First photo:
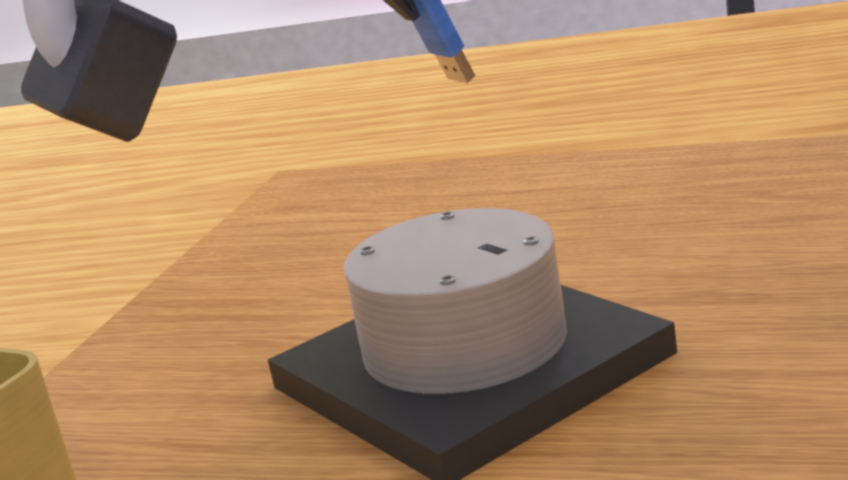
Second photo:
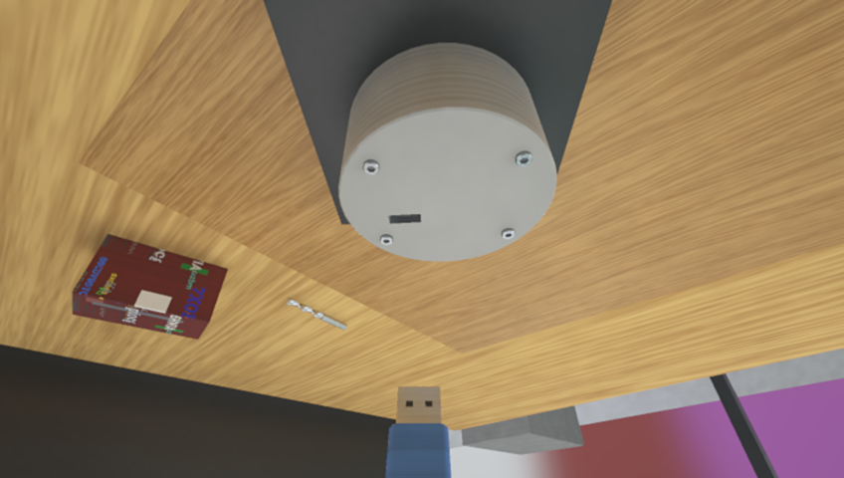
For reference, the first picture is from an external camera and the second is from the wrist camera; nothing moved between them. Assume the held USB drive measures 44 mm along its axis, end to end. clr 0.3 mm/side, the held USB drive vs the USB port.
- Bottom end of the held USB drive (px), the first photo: (461, 77)
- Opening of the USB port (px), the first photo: (492, 249)
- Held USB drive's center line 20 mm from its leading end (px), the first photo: (436, 30)
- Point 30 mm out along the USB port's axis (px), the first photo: (479, 172)
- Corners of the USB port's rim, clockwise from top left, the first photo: (476, 247), (486, 243), (508, 250), (498, 255)
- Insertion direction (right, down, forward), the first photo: [0.17, 0.92, 0.36]
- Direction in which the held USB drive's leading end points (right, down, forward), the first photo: [0.44, 0.73, 0.53]
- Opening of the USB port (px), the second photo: (404, 218)
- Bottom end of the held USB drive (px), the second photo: (419, 391)
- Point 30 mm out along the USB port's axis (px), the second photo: (404, 286)
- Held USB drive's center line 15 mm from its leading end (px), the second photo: (418, 442)
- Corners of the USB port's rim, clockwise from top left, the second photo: (388, 215), (420, 213), (421, 222), (389, 223)
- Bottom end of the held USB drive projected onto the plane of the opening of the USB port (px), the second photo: (416, 221)
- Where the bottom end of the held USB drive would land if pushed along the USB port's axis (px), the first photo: (489, 244)

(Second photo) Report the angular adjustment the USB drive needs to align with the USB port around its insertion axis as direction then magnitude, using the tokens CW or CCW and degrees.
CCW 3

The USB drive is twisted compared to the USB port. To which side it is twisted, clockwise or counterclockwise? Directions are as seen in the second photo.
Clockwise

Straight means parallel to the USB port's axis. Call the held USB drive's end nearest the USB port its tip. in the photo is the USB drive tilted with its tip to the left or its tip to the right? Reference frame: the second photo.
right

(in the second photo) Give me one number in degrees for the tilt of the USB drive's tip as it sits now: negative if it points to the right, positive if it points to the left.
-2°

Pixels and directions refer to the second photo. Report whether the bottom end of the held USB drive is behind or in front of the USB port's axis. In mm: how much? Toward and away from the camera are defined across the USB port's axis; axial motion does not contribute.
Behind, 1.8 mm

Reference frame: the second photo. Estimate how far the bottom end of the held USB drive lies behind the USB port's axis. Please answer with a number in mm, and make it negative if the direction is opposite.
1.8

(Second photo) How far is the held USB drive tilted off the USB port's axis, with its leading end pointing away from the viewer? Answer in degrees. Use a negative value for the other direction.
21

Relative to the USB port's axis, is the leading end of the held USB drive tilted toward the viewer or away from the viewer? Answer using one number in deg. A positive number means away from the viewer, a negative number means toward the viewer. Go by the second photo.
21

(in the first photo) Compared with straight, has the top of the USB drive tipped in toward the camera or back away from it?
It has tipped 13 degrees in toward the camera.
